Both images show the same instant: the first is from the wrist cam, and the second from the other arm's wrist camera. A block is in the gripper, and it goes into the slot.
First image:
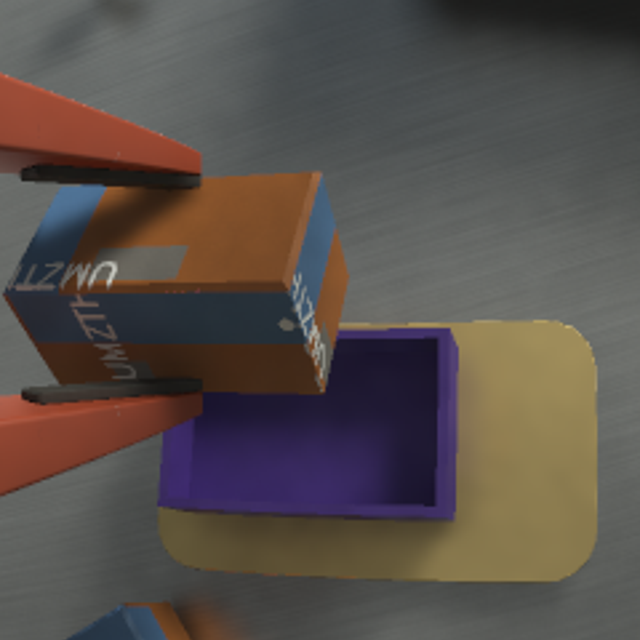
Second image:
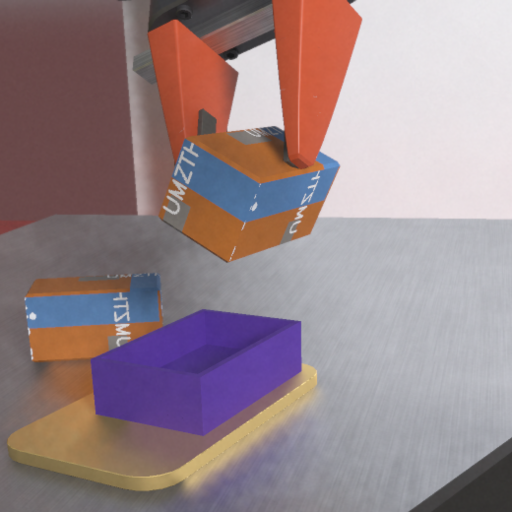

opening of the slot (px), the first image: (300, 420)
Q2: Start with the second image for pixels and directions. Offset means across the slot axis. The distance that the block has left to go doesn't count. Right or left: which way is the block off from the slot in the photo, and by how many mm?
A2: Right, 11.6 mm
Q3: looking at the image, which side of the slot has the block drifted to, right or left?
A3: right
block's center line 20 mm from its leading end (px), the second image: (262, 164)
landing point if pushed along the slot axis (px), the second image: (241, 335)
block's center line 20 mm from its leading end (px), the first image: (166, 249)
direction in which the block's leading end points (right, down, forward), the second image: [-0.35, 0.79, 0.50]
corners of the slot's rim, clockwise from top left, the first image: (179, 341), (439, 337), (435, 506), (167, 496)
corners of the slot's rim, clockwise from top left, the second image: (100, 358), (204, 311), (292, 321), (197, 373)
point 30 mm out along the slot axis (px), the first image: (250, 389)
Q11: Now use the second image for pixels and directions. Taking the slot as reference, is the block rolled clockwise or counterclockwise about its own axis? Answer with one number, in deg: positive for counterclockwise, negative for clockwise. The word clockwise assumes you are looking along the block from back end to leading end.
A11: -1
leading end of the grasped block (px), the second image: (237, 228)
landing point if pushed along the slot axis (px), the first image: (262, 376)
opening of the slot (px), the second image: (201, 339)
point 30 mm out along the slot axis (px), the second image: (196, 236)
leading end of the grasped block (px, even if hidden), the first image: (205, 336)
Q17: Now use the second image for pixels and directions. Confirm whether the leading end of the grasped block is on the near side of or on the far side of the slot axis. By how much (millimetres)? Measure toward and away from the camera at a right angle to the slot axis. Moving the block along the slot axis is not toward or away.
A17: far side, 2.3 mm
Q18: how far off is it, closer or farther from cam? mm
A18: farther, 2.3 mm
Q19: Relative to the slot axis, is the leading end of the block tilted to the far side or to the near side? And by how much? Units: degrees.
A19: far side, 14°
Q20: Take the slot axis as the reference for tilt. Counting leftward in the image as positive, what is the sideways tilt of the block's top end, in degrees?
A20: -22°
